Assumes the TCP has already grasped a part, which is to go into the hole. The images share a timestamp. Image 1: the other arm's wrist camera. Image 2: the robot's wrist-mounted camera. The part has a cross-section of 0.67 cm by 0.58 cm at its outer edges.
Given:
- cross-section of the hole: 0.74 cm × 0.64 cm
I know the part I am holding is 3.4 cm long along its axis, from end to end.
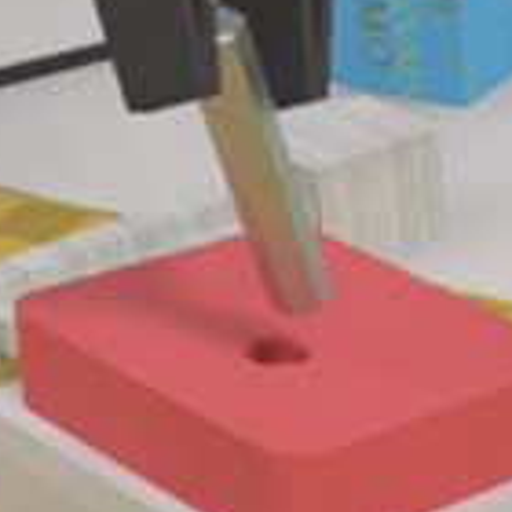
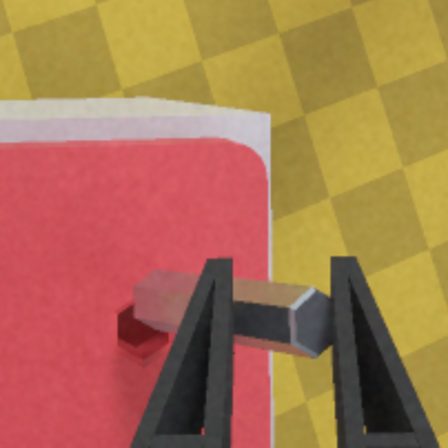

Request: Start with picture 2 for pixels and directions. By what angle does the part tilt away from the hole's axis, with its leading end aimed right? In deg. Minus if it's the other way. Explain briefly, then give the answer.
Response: Leading end at (153, 299)
30 mm back along its center line: (296, 319)
If it were straight, that would be at (193, 353)
The difference has a component of 106.4 px right
At about 9.91 px/mm, that's 106.4 / 9.91 = 10.7 mm
Its tail end leans asin(10.7 / 30) = 21° that way, so its leading end points left
Answer: -21
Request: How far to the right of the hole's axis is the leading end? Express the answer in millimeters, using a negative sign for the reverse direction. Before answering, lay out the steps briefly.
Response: Leading end at (153, 299), hole at (143, 329)
Gap along the axis ≈ 7.4 mm
Pushed straight in, it lands at (146, 288)
Its miss has a component of 1.7 px right
Scale that way ≈ 8.06 px/mm
Offset = 1.7 / 8.06 = 0.2 mm
Answer: +0.2
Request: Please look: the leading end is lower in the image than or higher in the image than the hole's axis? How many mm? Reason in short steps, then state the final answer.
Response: Leading end at (153, 299), hole at (143, 329)
Gap along the axis ≈ 7.4 mm
Pushed straight in, it lands at (146, 288)
Its miss has a component of 41.2 px toward the top of the picture
Scale that way ≈ 8.59 px/mm
Offset = 41.2 / 8.59 = 4.8 mm
Answer: 4.8 mm higher
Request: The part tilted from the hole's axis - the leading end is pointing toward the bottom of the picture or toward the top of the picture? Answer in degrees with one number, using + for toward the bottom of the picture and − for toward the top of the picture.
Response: +4
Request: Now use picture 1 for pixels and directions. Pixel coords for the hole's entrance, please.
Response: (277, 350)
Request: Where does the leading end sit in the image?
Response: (302, 299)
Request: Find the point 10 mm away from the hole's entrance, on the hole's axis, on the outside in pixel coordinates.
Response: (274, 261)
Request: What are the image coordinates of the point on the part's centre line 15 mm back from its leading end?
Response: (263, 184)
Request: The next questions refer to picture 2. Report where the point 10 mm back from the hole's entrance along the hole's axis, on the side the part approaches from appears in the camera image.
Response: (154, 346)
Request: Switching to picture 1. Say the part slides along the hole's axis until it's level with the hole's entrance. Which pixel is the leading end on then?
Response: (304, 365)
